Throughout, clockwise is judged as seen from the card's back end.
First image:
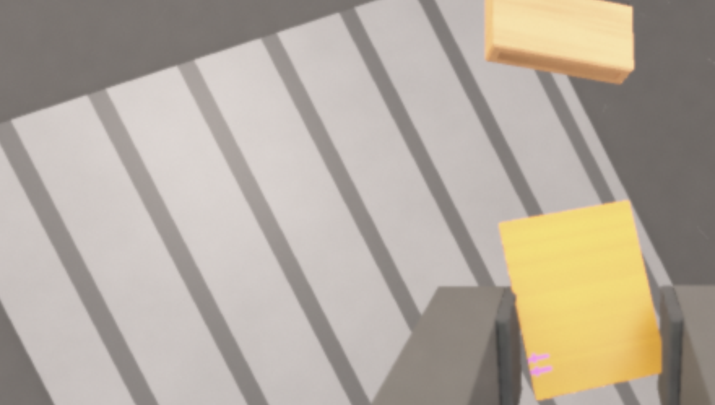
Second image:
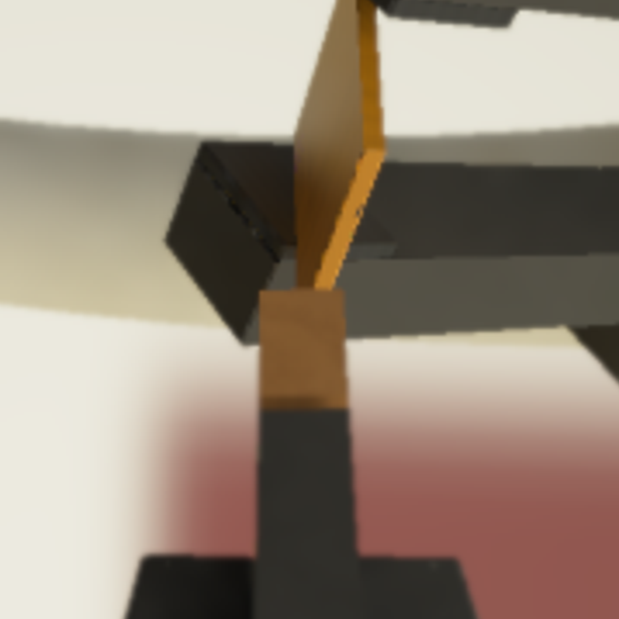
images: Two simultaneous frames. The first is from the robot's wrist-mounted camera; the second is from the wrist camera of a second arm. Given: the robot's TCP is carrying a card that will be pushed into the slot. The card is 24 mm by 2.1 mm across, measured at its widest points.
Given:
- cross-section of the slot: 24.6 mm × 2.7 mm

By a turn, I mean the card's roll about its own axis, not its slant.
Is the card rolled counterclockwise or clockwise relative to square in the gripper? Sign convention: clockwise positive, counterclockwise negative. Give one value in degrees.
8

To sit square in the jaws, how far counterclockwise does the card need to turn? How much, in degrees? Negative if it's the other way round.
8
